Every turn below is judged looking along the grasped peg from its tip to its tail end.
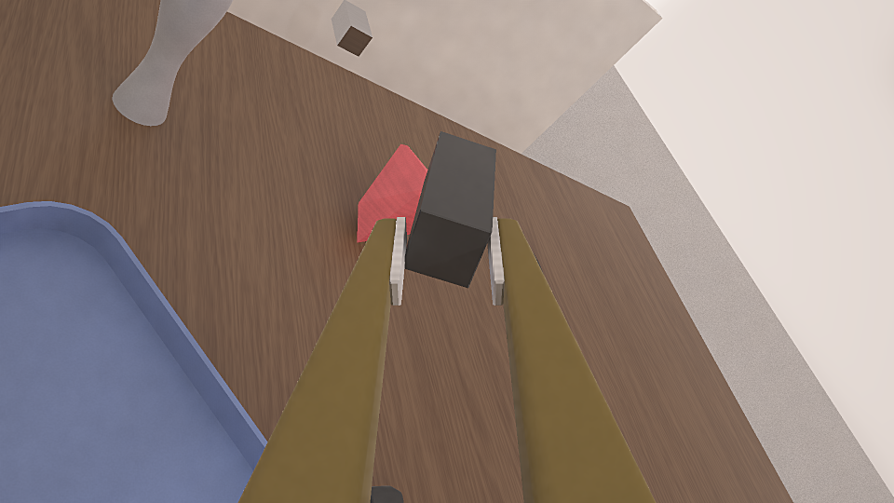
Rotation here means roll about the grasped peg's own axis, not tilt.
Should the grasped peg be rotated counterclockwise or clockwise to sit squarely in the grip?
clockwise
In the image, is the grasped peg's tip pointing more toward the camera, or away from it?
away
